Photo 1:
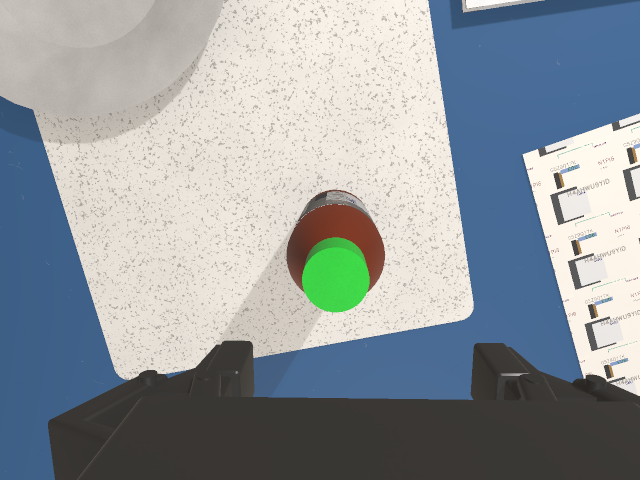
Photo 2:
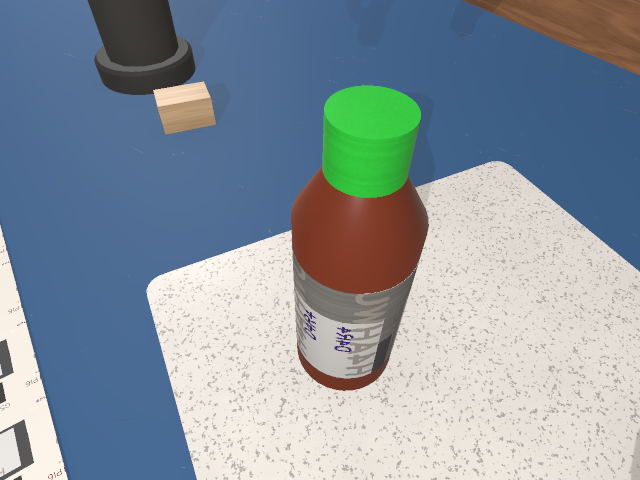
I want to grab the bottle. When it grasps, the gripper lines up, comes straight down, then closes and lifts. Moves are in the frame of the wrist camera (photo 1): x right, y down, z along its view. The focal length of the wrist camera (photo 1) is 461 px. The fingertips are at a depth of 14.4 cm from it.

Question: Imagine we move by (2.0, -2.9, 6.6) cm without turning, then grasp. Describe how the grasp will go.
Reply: A finger hits the bottle on the way in.
